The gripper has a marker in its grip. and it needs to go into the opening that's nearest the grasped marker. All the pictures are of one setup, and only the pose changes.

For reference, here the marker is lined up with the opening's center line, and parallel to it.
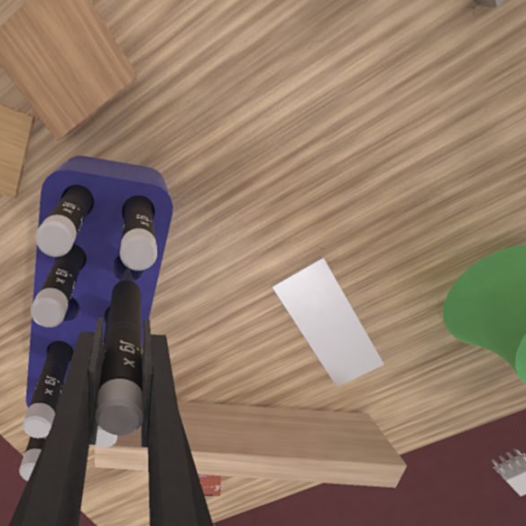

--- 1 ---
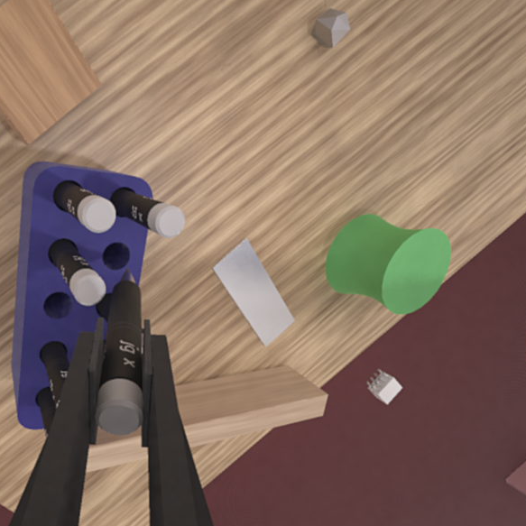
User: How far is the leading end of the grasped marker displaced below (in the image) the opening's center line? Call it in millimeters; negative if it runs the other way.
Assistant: 1
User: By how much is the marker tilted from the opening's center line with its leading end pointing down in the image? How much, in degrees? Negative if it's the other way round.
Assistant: -5
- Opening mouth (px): (116, 256)

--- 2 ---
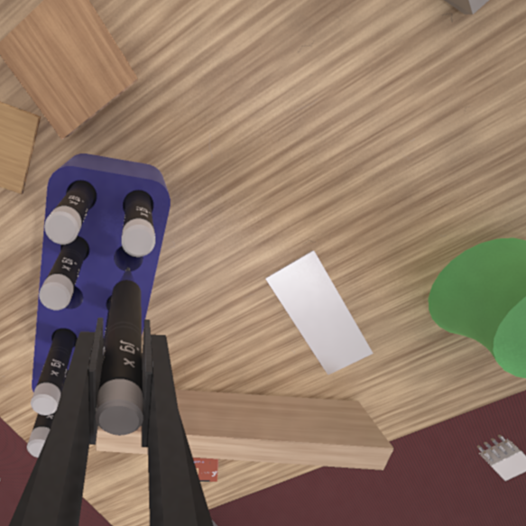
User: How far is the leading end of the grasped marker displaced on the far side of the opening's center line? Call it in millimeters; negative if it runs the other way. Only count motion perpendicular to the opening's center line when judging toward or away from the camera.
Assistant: -1
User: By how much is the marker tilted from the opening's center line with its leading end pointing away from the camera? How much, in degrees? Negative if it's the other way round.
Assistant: 0
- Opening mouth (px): (128, 258)

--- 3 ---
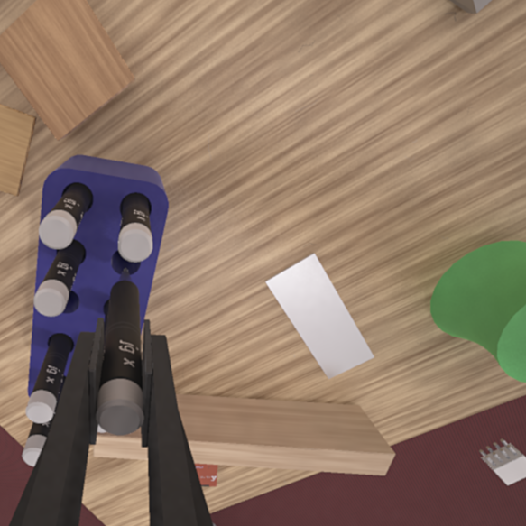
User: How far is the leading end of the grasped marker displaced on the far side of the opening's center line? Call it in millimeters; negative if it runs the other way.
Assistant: -1
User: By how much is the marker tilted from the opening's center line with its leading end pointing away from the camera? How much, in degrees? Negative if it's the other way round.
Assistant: 0
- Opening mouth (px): (125, 262)

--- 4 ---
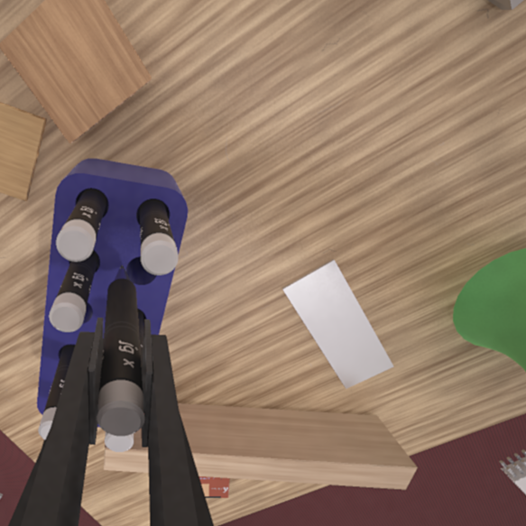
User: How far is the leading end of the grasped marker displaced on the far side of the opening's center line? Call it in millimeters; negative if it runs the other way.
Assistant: -2
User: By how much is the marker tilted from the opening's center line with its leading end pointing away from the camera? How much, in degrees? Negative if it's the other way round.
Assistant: -1
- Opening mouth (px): (141, 271)

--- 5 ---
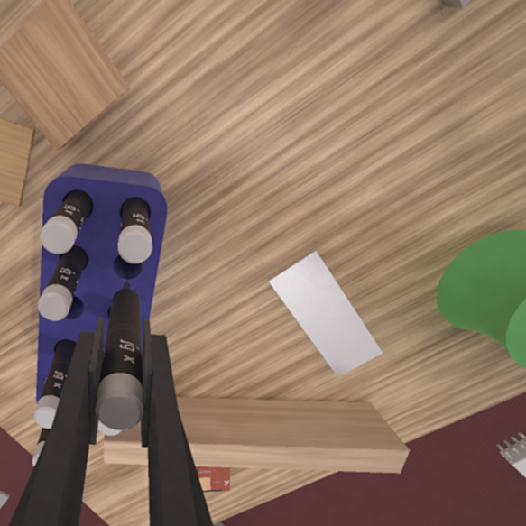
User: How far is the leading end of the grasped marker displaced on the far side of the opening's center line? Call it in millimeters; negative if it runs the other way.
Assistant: 3
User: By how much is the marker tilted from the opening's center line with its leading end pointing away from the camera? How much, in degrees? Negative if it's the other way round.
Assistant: 4
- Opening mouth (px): (127, 265)

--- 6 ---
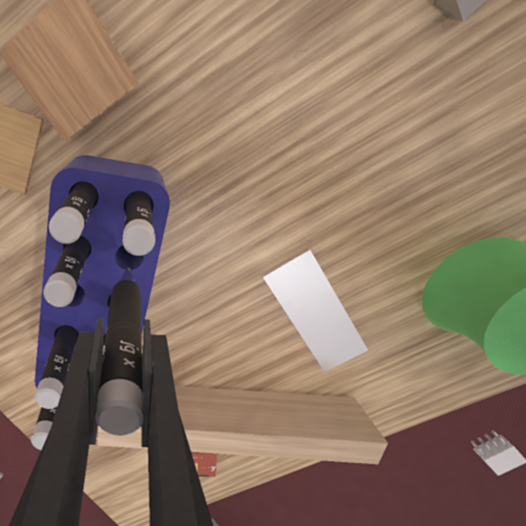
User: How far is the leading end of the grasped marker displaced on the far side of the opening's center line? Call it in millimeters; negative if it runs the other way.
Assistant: -2
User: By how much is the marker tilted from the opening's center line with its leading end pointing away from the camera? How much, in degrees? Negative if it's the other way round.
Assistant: 0
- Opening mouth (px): (129, 257)
